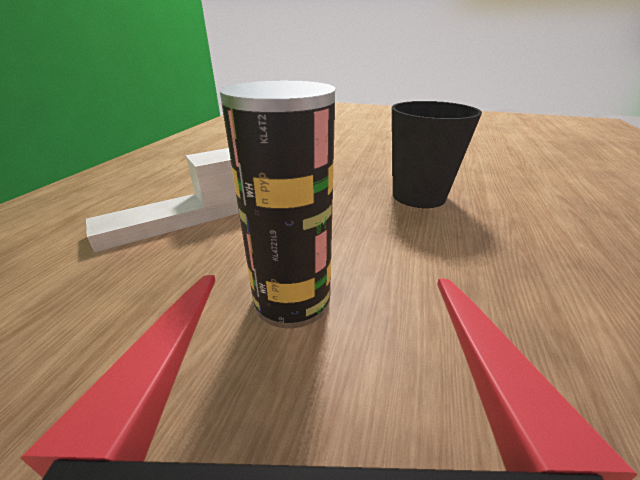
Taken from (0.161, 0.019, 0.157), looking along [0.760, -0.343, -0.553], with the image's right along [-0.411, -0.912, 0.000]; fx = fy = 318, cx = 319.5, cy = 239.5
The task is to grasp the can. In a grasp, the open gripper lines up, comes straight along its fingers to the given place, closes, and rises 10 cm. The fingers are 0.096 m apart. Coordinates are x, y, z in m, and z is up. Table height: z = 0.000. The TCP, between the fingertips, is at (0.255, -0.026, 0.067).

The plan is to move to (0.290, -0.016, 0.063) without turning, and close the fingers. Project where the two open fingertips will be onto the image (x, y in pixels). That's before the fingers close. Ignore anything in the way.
(184, 248) and (371, 251)

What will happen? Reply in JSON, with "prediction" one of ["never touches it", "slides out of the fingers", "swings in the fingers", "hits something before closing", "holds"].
{"prediction": "never touches it"}
